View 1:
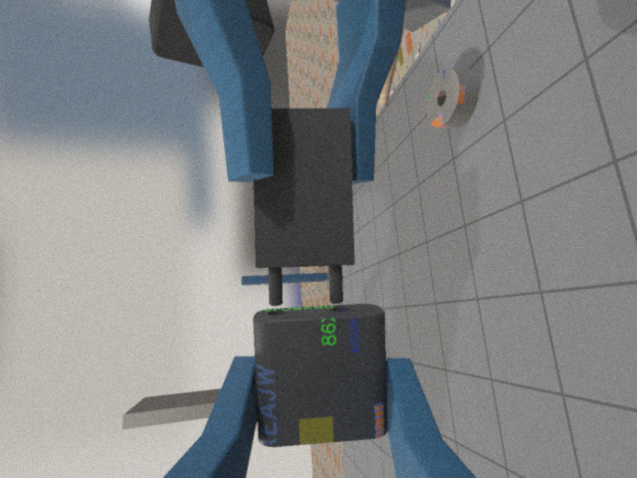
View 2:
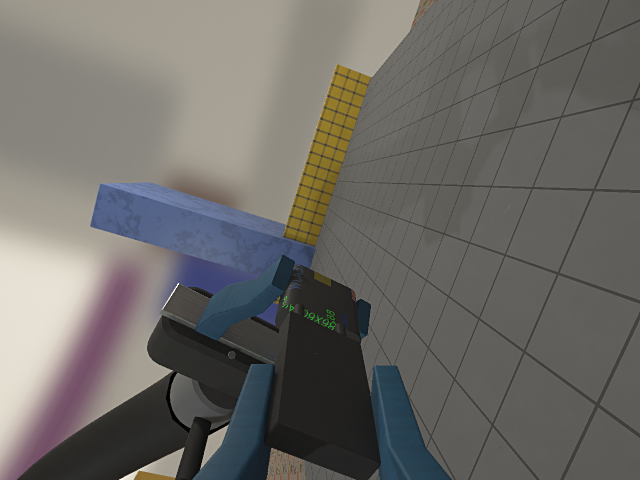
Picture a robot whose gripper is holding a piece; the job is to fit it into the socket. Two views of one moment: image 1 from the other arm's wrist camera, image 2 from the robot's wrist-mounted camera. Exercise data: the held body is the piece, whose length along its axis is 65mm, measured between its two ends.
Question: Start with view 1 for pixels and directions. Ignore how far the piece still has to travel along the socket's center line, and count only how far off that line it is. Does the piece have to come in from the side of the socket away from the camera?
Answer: Yes
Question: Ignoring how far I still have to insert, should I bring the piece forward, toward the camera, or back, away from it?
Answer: I should bring it forward.
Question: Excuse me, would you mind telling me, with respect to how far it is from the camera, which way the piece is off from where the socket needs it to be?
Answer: Too far from the camera
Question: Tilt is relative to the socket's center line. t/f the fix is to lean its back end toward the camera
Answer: true
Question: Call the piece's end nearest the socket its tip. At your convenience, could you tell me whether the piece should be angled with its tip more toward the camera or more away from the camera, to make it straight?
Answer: Away
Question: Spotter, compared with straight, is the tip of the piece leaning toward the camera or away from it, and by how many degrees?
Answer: Toward the camera, 4°
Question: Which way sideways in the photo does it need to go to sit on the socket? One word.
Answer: right
